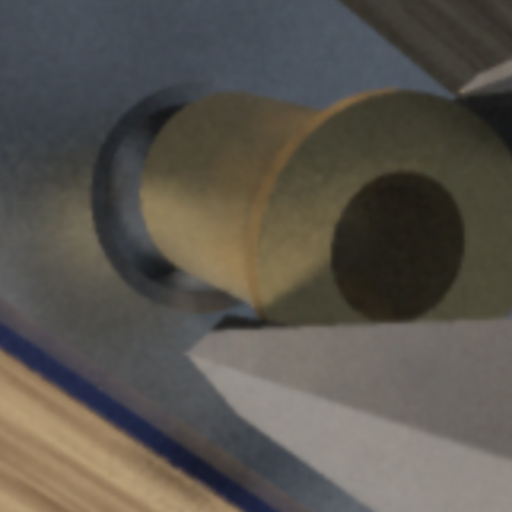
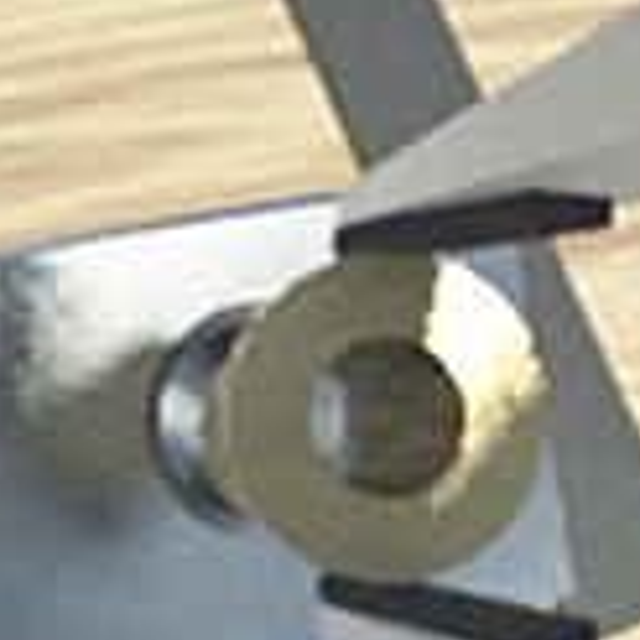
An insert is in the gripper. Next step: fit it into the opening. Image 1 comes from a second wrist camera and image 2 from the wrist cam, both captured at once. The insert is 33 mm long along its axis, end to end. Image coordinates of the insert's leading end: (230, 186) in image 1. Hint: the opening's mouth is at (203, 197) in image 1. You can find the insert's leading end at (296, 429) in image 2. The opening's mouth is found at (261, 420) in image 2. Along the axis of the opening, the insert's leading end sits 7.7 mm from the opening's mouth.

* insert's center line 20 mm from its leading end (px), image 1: (324, 220)
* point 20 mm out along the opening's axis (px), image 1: (275, 195)
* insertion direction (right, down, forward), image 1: [-0.42, 0.02, 0.91]
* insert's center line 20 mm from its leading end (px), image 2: (348, 422)
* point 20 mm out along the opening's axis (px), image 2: (343, 424)
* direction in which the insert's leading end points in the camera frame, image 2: [-0.26, 0.07, 0.96]
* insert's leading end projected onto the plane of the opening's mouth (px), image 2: (267, 428)
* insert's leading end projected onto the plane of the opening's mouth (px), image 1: (204, 187)
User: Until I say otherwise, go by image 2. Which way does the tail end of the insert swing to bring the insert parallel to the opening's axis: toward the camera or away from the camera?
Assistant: away
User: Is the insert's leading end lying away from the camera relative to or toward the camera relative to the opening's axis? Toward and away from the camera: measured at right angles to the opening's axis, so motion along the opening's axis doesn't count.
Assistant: away
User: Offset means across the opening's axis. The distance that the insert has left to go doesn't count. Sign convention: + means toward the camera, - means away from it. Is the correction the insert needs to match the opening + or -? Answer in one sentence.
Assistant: The correction is +.
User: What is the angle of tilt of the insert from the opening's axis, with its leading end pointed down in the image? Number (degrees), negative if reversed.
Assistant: 2
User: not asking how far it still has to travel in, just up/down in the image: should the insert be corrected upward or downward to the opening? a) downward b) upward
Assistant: b
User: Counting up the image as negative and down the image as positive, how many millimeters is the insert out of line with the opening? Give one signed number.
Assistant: +1 mm
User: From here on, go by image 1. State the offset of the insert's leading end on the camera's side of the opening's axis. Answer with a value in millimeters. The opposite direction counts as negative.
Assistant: 0
